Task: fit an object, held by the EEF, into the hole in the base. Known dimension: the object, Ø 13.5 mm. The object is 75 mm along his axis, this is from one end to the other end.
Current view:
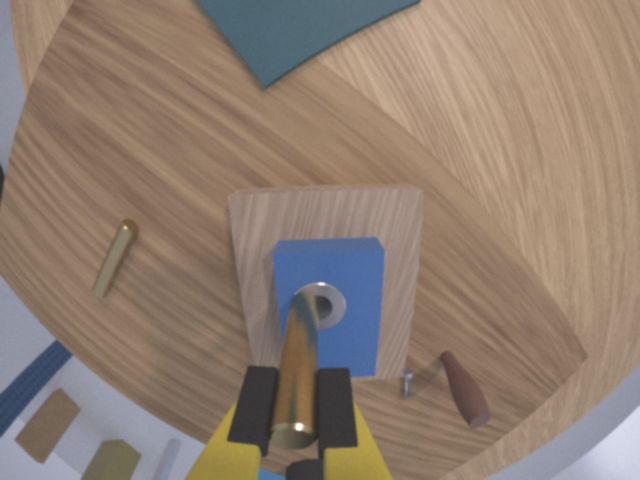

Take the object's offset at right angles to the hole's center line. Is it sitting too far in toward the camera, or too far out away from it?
Too far in toward the camera
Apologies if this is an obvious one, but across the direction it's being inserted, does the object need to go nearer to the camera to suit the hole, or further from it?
further
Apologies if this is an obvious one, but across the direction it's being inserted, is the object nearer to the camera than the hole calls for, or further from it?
nearer
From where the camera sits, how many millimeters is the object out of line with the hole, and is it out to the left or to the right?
7 mm, to the left
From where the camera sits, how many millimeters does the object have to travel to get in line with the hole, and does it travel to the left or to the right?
7 mm, to the right
